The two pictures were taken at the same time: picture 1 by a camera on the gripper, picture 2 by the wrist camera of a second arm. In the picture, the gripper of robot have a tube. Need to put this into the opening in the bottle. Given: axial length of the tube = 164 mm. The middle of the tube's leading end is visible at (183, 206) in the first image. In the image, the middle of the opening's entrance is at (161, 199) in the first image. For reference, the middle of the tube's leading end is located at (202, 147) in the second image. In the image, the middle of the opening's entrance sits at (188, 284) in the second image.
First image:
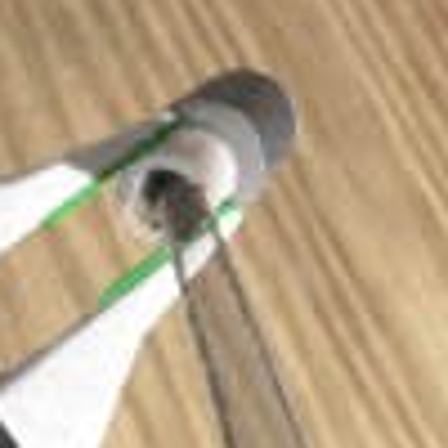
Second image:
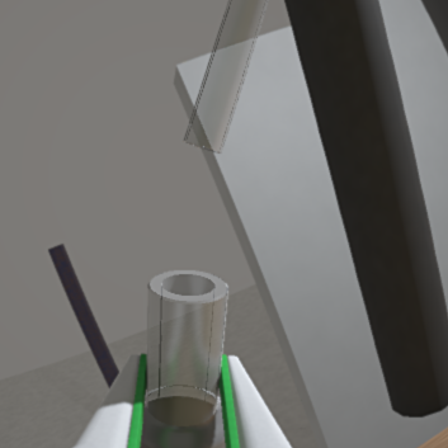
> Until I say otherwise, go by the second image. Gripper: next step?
Tilt the tube's back end 15 deg left and 9 deg closer to the camera, pivoting on its tip. Move the tube 1.5 mm left and 9.2 mm closer to the camera. Then slide it straight in.

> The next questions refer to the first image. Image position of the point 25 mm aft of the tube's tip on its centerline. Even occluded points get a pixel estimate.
(202, 263)

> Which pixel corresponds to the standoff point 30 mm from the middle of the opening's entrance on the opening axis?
(124, 235)

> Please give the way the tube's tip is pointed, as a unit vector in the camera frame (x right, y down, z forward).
[-0.24, -0.37, 0.90]

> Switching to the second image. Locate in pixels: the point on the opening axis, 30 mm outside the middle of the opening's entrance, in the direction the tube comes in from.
(195, 134)

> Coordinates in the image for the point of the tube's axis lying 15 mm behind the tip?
(223, 79)

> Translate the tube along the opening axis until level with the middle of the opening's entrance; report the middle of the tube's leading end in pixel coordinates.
(196, 267)

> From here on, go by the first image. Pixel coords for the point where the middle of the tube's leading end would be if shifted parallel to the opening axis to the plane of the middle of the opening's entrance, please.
(210, 177)

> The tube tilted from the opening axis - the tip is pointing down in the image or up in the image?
up

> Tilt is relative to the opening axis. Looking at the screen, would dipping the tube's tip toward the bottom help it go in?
Yes
